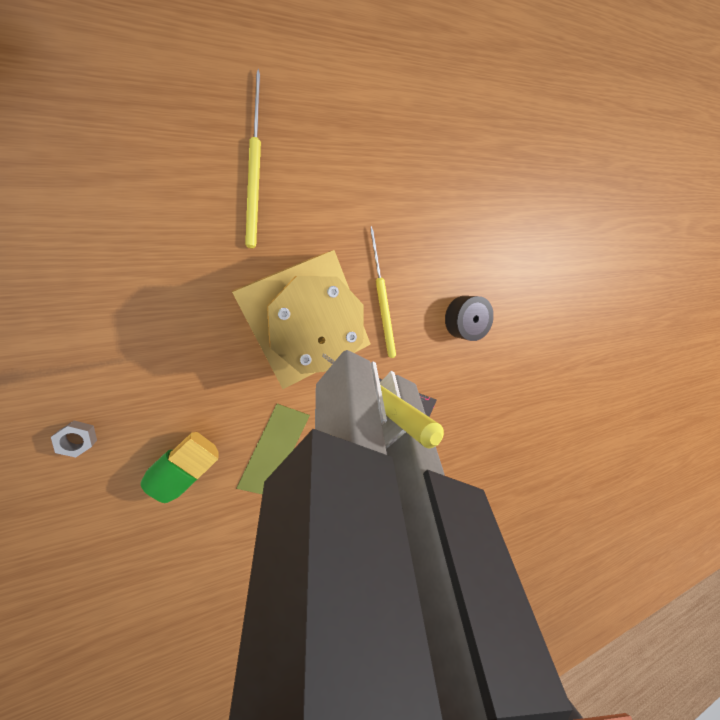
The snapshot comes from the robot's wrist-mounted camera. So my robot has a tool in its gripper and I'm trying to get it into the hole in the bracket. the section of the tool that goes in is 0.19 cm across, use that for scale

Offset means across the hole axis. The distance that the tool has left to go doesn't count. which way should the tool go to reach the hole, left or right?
right

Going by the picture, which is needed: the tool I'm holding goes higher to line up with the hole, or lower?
higher

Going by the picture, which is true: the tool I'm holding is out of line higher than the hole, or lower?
lower
